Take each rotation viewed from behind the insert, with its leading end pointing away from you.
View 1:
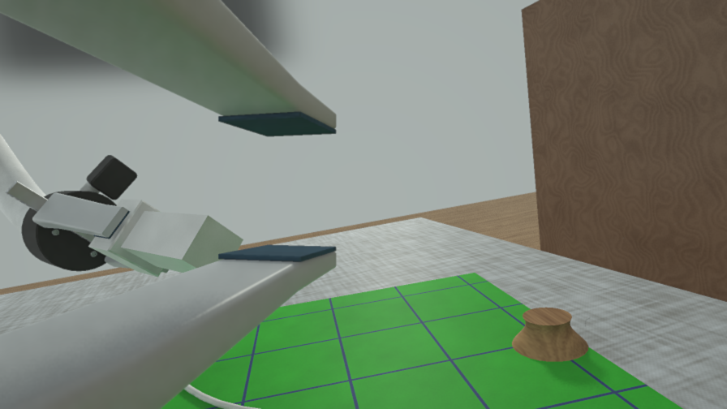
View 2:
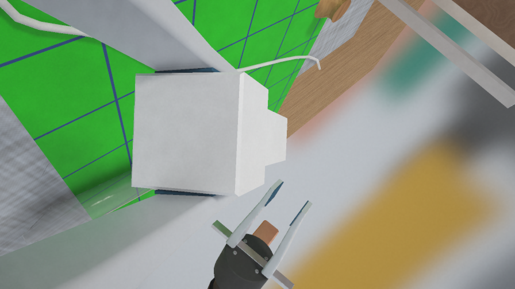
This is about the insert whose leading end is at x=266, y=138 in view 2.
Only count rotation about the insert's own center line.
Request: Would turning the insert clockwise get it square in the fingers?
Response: No
